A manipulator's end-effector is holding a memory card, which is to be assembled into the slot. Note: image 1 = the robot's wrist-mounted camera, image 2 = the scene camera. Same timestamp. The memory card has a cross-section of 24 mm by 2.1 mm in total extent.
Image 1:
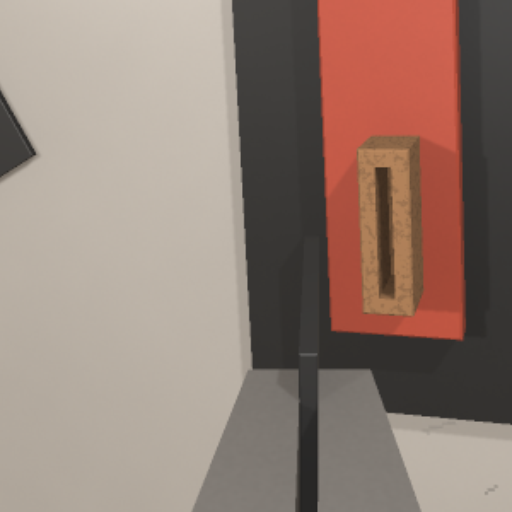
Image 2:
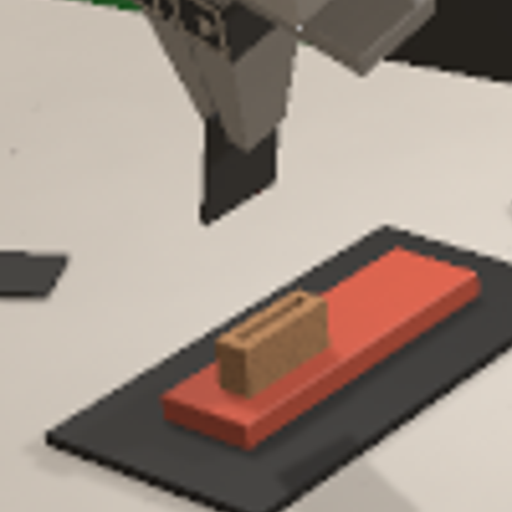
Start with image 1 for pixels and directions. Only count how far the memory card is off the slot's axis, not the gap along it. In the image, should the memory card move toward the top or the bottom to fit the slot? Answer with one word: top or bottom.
top

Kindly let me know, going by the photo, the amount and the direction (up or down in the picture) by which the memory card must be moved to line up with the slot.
Up, 2.7 mm

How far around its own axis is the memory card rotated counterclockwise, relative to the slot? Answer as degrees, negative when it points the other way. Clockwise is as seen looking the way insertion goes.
-3.2

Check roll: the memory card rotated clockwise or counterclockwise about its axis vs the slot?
clockwise

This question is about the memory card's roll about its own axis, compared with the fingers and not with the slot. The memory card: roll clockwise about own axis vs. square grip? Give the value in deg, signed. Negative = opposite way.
0.0

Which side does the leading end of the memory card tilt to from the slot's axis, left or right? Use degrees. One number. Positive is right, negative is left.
-15.0

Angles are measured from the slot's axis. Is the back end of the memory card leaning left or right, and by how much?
Right, 15.0°

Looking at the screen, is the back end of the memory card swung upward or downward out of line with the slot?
downward
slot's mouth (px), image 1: (384, 233)
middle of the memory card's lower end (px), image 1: (311, 311)
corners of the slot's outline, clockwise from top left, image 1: (374, 167), (391, 167), (395, 299), (378, 298)
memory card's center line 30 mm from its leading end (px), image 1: (309, 440)
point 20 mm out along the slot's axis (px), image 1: (362, 271)
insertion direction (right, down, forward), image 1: [0.26, -0.13, 0.96]
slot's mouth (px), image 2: (271, 318)
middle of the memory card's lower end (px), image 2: (237, 203)
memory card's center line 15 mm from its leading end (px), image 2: (240, 155)
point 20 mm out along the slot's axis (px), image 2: (265, 246)
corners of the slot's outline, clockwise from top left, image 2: (233, 337), (298, 297), (307, 300), (243, 341)
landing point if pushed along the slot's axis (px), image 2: (248, 317)
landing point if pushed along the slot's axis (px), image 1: (357, 245)
